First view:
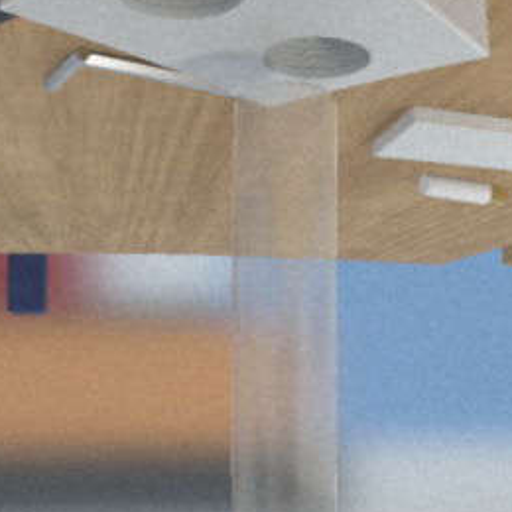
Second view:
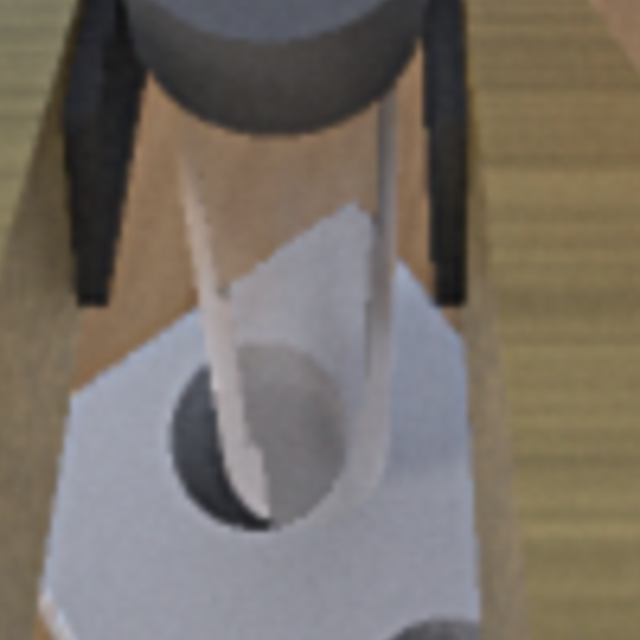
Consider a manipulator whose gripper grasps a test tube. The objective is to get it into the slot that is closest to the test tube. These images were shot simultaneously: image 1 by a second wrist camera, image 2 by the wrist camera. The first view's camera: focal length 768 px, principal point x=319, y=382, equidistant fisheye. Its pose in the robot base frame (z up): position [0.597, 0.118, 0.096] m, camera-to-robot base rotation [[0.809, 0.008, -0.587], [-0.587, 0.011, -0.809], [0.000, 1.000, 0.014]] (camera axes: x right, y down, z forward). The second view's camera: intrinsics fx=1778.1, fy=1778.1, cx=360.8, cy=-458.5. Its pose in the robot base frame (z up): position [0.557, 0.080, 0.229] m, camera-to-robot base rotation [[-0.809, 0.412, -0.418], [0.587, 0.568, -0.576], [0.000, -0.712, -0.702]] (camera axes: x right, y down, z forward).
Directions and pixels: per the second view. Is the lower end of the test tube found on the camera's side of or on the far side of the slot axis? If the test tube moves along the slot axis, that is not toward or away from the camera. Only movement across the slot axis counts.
camera's side
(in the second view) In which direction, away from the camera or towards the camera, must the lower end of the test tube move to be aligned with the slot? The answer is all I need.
away
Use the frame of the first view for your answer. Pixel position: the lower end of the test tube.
x=285, y=96
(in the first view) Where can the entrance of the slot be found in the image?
x=316, y=59
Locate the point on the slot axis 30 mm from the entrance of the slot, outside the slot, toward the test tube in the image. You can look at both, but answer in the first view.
x=316, y=239
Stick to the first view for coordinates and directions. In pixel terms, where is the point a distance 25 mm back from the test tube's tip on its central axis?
x=284, y=254
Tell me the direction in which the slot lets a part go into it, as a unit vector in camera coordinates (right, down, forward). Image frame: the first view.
[0.00, -1.00, -0.01]
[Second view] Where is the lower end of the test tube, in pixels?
x=306, y=440
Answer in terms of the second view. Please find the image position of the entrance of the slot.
x=259, y=432
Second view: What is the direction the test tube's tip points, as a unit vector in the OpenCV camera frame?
[0.00, 0.71, 0.70]
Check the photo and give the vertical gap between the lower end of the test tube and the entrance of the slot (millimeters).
7.9
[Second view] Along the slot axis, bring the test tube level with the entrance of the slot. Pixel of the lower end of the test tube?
x=308, y=470
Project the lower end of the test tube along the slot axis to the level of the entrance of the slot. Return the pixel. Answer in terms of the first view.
x=286, y=50
